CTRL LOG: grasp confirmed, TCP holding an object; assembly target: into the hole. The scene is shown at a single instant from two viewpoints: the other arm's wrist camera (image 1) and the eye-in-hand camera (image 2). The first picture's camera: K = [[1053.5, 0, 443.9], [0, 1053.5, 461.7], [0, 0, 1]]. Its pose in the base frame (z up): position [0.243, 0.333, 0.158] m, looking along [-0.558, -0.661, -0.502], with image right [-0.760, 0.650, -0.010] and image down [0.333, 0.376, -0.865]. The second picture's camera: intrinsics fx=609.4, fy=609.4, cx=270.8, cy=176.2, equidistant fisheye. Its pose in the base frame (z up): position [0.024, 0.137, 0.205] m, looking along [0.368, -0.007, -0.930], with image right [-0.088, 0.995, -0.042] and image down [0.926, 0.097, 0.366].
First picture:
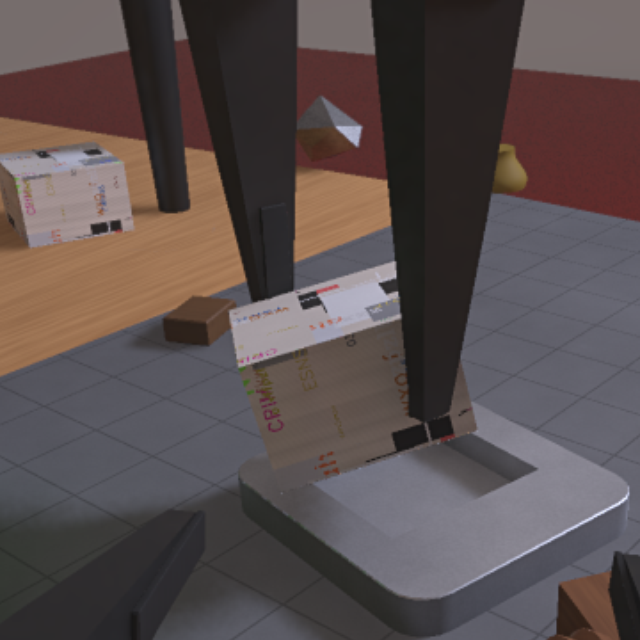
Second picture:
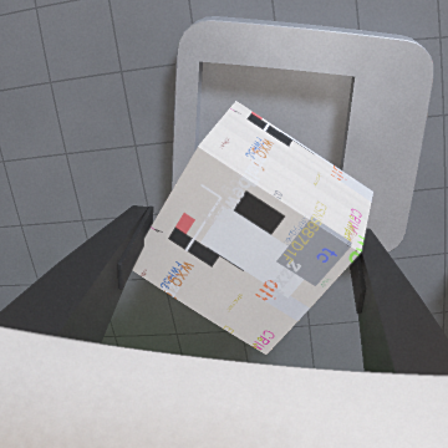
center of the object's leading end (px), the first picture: (364, 425)
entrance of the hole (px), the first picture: (408, 465)
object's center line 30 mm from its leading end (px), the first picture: (332, 317)
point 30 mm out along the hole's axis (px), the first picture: (405, 366)
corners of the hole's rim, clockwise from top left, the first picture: (279, 461), (421, 405), (539, 469), (392, 538)
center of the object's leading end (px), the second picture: (264, 203)
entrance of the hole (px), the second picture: (270, 142)
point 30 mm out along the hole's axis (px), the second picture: (265, 175)
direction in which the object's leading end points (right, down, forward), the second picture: [0.24, -0.45, 0.86]
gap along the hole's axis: 17.7 mm
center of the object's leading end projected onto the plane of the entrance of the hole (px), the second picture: (267, 182)
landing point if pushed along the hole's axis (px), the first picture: (367, 483)

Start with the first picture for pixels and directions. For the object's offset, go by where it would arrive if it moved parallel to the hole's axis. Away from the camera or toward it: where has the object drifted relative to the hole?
Toward it

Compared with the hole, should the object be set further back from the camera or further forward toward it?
Further back

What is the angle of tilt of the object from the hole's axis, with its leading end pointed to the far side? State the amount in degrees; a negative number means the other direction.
-4.5

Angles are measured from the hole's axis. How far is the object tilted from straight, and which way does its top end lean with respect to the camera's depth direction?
4.5 degrees, top end away from the camera

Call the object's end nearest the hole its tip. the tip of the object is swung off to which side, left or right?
right

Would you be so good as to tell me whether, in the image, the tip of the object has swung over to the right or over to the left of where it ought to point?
It has swung 12.4° over to the right.

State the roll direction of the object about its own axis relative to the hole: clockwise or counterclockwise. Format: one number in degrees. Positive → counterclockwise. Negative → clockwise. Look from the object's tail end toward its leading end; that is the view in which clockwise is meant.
-26.6

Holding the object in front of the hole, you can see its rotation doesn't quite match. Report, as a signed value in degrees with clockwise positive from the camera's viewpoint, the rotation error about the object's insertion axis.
+26.6 degrees

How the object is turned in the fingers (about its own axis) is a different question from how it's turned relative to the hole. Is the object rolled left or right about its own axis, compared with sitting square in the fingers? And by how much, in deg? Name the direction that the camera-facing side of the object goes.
left, 25.9 degrees

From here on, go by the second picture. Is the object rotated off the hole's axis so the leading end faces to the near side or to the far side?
near side

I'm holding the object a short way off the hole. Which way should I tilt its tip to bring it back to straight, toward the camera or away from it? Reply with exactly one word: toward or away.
away
